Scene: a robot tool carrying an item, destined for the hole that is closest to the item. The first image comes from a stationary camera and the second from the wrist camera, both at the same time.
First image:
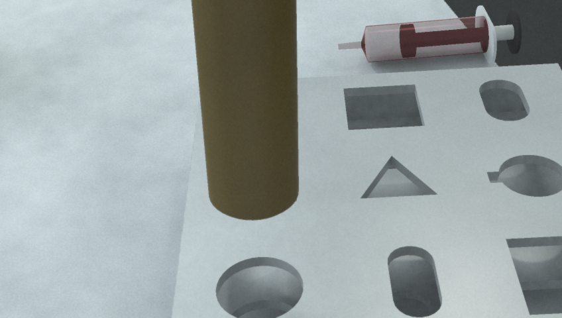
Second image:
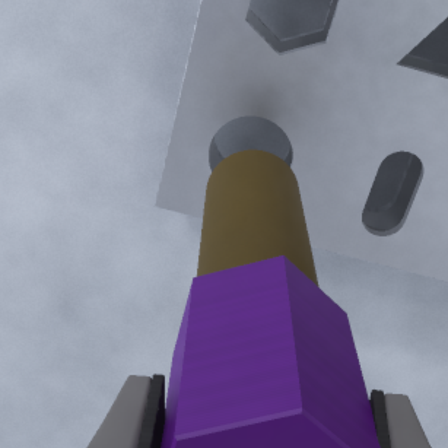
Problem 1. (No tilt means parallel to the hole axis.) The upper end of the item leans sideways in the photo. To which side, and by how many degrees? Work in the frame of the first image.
Right, 3°

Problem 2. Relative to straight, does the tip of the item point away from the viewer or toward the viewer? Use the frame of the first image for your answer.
toward

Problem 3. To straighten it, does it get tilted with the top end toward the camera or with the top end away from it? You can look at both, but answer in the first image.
Top toward

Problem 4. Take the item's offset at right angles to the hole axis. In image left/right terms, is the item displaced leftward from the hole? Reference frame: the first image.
No

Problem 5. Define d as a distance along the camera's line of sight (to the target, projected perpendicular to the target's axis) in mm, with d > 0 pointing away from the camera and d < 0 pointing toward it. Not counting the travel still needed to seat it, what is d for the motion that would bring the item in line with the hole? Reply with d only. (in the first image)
-2.6
